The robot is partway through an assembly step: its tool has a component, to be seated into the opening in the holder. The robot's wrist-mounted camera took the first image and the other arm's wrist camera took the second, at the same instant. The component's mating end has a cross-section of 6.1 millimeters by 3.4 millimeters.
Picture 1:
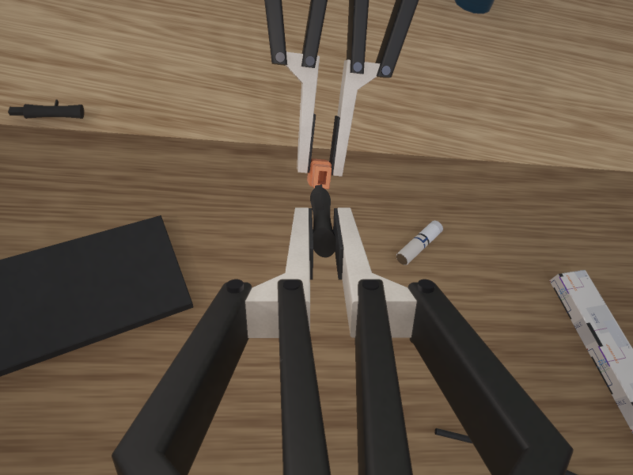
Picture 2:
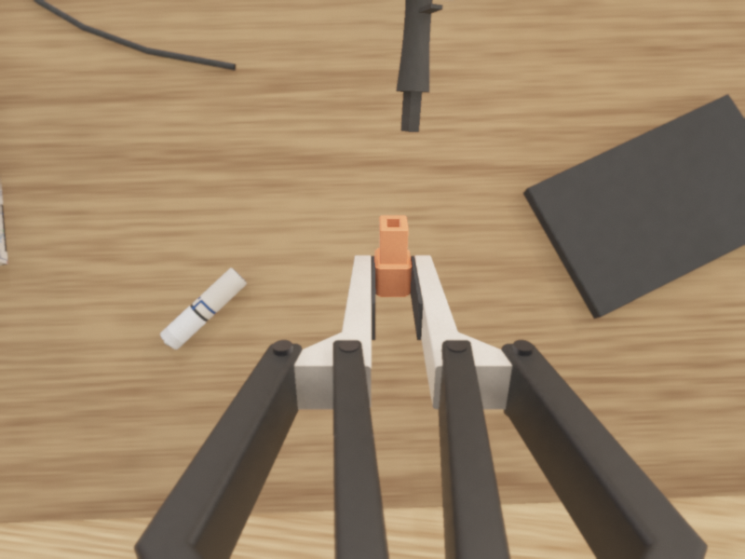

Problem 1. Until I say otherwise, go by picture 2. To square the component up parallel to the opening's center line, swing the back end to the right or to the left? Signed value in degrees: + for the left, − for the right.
+2
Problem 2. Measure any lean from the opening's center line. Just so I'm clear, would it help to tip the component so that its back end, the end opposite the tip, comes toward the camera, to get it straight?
Yes
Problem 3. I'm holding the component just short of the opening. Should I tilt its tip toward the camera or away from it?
Away from the camera.
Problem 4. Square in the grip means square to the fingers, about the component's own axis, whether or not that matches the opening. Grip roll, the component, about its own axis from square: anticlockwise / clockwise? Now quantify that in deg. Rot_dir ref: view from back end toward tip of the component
13 degrees anticlockwise
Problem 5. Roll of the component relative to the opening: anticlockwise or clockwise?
Anticlockwise
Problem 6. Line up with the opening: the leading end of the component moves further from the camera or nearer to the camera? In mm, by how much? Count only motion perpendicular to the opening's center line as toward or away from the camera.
2.3 mm nearer
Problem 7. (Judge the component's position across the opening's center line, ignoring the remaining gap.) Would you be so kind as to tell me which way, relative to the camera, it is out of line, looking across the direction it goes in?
Away from the camera
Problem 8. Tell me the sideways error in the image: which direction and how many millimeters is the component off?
Right, 4.1 mm
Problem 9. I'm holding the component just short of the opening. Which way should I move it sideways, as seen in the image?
Left.
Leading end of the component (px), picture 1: (319, 190)
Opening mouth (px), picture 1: (322, 177)
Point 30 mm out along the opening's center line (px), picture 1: (329, 188)
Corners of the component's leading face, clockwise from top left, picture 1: (314, 185), (321, 184), (324, 195), (317, 197)
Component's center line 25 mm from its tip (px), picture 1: (321, 213)
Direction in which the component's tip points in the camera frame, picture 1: [-0.02, -0.47, 0.88]
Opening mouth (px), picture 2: (393, 222)
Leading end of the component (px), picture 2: (409, 131)
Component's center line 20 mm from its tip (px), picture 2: (414, 58)
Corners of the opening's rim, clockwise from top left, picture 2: (386, 218), (399, 218), (400, 226), (387, 226)
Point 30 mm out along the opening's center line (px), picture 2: (395, 126)
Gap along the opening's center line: 28.0 mm
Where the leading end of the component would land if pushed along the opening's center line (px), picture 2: (406, 219)
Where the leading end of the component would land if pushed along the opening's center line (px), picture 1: (314, 181)
